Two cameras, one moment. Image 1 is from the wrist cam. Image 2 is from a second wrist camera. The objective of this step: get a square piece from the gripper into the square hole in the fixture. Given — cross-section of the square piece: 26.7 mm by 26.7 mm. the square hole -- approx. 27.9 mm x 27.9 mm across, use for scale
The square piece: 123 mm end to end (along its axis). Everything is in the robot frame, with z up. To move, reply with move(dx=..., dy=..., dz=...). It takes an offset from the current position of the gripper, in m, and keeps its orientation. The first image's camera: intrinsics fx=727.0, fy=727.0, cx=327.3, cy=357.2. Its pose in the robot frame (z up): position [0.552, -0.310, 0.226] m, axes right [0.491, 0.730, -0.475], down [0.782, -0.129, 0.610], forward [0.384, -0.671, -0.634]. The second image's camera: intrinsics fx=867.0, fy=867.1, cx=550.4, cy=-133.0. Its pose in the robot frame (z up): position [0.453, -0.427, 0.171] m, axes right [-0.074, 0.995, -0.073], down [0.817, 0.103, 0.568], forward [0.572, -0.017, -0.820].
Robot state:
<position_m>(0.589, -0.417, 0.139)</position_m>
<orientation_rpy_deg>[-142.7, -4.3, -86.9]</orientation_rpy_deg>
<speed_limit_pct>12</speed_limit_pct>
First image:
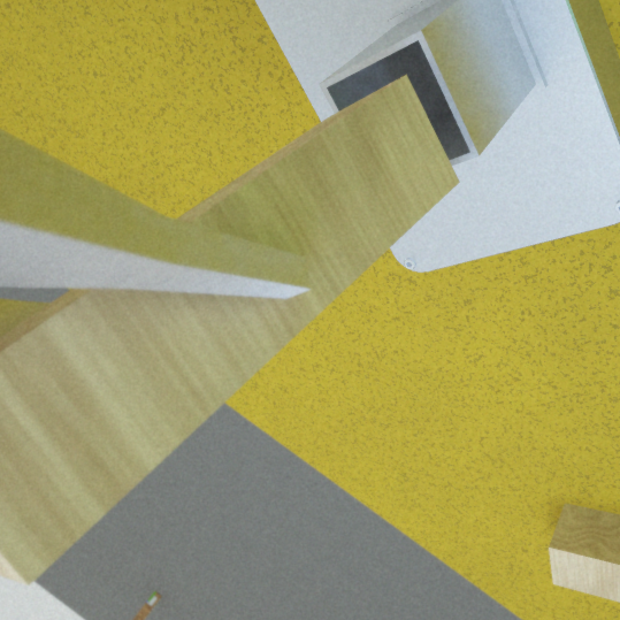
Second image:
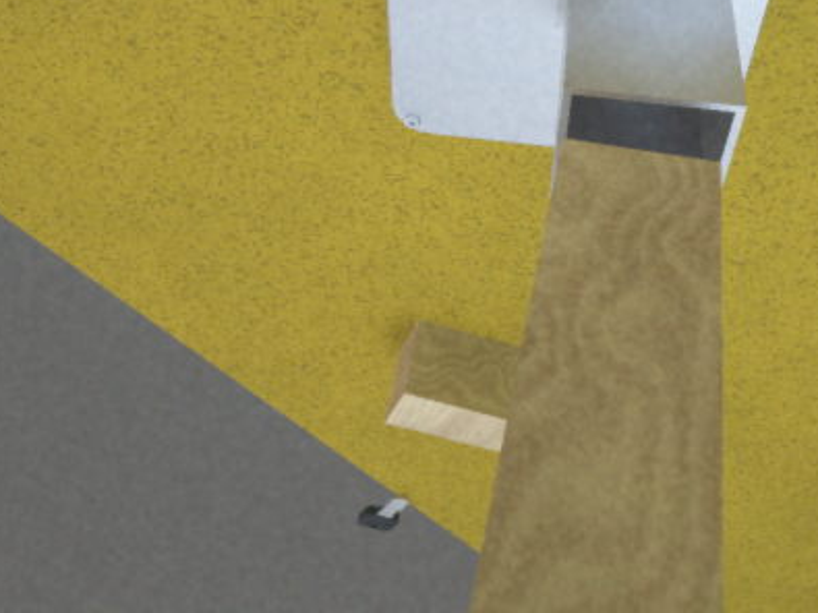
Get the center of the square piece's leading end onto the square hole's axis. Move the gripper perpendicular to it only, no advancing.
move(dx=-0.005, dy=0.001, dz=0.000)
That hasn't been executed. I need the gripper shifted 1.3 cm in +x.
move(dx=0.013, dy=0.000, dz=0.000)
